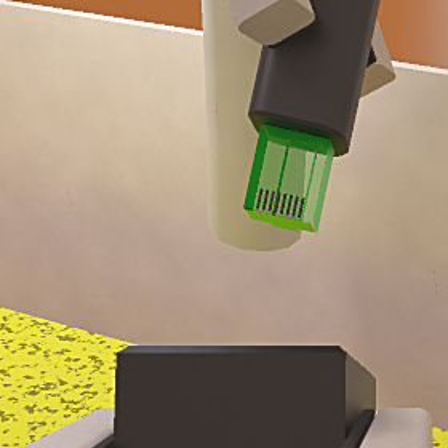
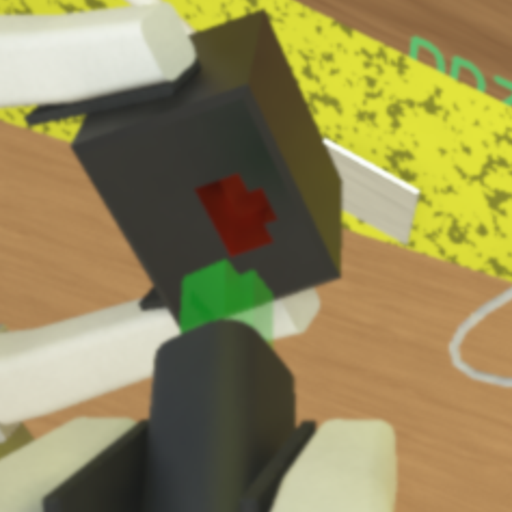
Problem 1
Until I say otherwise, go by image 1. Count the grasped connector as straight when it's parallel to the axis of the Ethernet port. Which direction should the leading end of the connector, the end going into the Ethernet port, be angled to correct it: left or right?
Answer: right
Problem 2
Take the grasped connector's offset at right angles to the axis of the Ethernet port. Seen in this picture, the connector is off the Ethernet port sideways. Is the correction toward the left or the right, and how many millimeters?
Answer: Toward the left, 1 mm
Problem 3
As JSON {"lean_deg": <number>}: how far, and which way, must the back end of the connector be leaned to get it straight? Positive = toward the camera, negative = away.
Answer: {"lean_deg": -5}
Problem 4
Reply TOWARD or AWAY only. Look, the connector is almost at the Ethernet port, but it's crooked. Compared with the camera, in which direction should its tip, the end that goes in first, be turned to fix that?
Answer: TOWARD
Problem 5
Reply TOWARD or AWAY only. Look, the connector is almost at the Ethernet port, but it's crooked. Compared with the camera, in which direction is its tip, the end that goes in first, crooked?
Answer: AWAY
